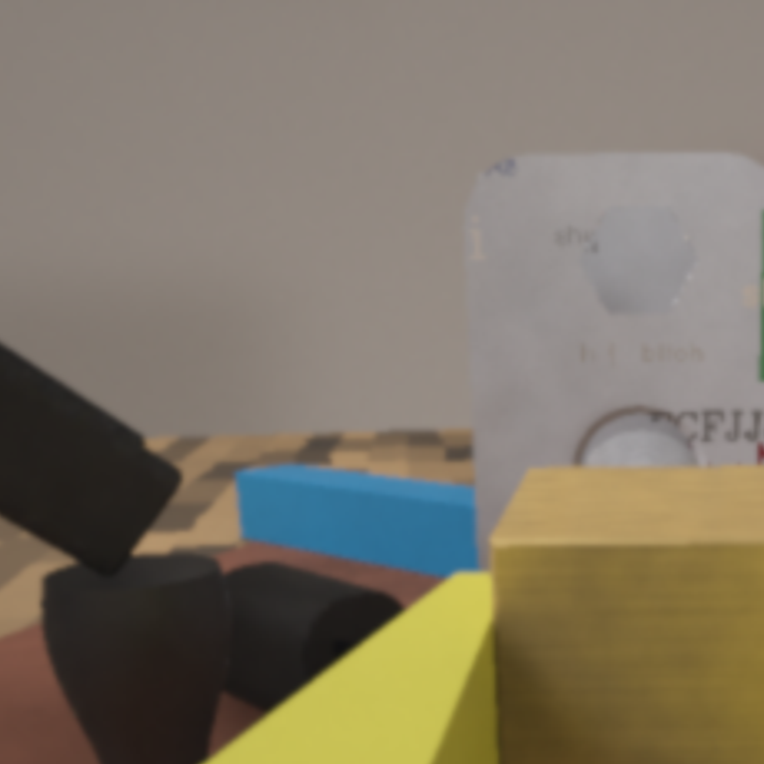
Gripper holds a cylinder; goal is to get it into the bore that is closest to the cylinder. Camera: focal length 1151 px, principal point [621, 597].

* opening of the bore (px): [639, 474]
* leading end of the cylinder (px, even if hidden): [641, 497]
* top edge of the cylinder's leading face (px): [641, 436]
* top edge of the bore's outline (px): [639, 414]
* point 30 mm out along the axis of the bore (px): [641, 495]
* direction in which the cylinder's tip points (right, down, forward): [0.00, -0.25, 0.97]
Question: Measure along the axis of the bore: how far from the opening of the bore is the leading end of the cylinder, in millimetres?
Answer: Hard to tell from nearly end-on: roughly 26 to 54 mm. A side view would help.
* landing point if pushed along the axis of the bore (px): [638, 463]
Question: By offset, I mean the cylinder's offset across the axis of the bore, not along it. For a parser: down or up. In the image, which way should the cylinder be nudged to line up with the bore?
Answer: down
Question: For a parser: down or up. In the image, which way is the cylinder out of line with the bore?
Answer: up
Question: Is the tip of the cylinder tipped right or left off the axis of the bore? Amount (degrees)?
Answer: 0 degrees
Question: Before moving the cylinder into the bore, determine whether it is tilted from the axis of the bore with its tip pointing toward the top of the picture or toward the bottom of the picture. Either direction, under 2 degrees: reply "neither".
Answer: neither
